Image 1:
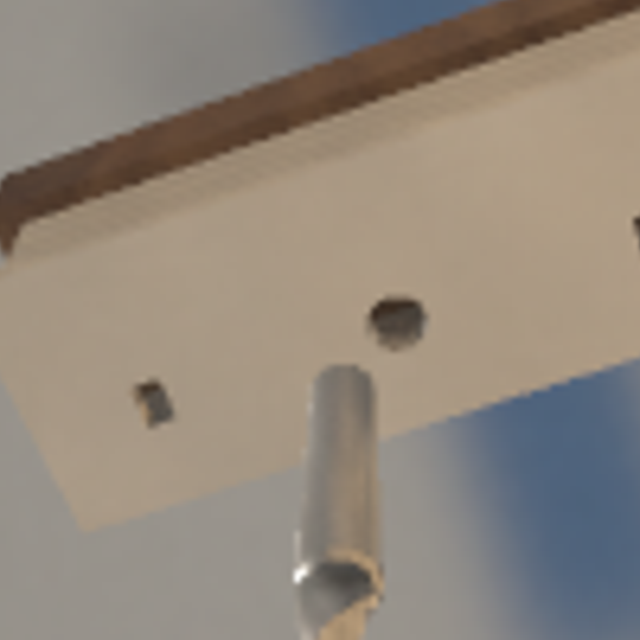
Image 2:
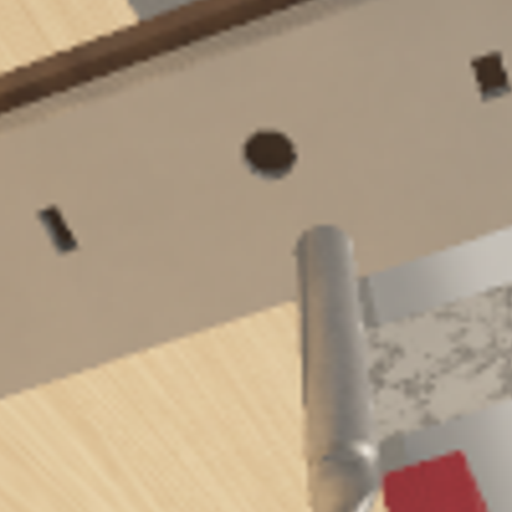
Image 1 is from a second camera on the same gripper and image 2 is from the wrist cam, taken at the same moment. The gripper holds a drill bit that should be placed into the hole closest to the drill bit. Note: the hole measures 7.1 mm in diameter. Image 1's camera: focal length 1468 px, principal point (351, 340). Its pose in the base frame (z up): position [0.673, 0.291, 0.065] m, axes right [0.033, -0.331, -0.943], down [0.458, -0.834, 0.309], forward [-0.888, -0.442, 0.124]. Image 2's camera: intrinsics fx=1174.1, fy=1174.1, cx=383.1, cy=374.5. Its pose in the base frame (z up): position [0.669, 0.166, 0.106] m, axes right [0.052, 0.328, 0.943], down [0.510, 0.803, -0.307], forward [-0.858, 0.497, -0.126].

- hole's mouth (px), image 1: (397, 323)
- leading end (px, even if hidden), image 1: (342, 391)
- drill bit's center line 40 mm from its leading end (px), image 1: (339, 592)
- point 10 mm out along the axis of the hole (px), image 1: (403, 364)
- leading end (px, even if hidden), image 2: (324, 247)
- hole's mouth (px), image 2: (269, 155)
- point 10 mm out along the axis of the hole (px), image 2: (266, 183)
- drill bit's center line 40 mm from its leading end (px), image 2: (344, 474)
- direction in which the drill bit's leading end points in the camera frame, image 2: [-0.09, -0.60, 0.79]
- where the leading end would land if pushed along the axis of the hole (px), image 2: (322, 178)
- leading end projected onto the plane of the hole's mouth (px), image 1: (337, 298)

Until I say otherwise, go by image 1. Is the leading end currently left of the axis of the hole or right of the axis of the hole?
left

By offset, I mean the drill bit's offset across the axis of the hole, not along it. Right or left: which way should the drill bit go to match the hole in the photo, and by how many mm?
Right, 6.7 mm

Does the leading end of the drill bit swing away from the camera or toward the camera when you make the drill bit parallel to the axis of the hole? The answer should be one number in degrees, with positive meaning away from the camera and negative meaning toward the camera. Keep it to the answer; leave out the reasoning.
-7

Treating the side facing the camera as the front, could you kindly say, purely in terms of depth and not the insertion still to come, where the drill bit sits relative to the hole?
In front of it

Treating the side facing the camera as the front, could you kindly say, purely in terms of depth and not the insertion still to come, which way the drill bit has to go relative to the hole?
Toward the back
